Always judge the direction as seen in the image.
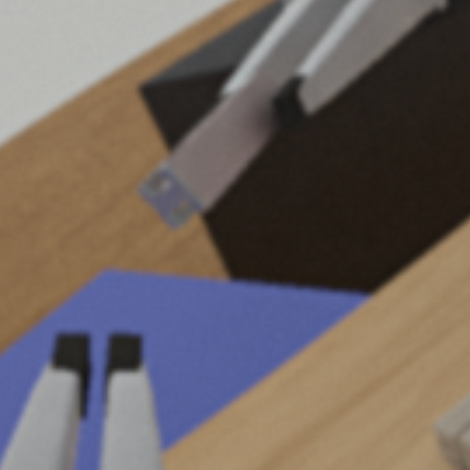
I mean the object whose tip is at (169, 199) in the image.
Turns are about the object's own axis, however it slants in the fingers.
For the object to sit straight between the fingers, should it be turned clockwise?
Yes
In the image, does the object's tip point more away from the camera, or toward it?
Toward
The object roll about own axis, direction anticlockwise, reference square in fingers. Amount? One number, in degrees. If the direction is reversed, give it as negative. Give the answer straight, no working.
21.5
